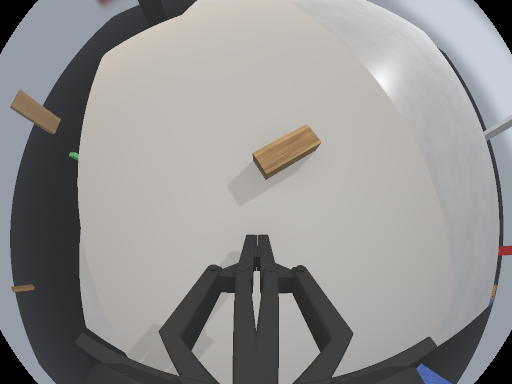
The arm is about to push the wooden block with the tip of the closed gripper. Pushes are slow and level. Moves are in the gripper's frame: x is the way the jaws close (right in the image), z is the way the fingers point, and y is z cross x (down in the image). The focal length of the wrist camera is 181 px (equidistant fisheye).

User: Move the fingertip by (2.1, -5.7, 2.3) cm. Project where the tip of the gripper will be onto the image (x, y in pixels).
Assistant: (283, 164)

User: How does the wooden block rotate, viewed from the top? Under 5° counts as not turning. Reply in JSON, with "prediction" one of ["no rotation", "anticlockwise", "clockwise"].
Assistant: {"prediction": "clockwise"}

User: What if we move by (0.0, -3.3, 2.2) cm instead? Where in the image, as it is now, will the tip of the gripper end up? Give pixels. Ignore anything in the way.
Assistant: (257, 192)

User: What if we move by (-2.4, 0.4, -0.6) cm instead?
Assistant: (225, 248)

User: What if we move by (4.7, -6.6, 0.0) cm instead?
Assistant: (323, 153)

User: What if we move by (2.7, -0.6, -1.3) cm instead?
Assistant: (295, 240)
